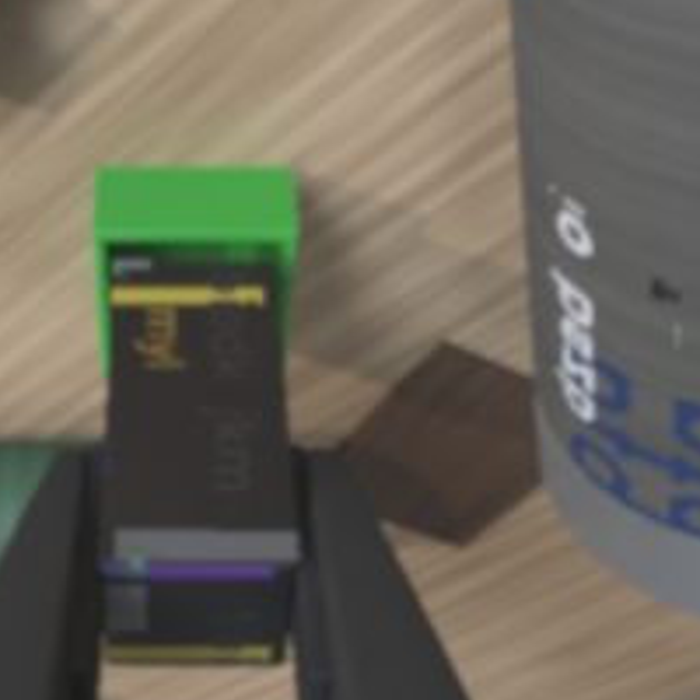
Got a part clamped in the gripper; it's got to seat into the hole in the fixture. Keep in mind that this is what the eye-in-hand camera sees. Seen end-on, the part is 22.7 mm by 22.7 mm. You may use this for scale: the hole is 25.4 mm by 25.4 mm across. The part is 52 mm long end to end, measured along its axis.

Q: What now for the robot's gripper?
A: It's lined up and straight, so slide it straight in.
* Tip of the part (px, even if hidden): (194, 316)
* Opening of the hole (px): (194, 308)
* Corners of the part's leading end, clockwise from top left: (118, 260), (271, 260), (263, 367), (123, 367)
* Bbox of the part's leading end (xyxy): [118, 260, 271, 367]
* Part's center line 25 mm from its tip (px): (195, 446)
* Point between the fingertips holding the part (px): (195, 484)
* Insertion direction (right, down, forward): [0.00, -0.77, 0.64]
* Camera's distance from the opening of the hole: 18.8 cm
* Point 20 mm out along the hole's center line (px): (195, 410)
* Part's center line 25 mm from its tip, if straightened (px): (195, 446)
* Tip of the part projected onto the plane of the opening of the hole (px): (194, 308)
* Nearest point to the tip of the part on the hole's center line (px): (194, 316)
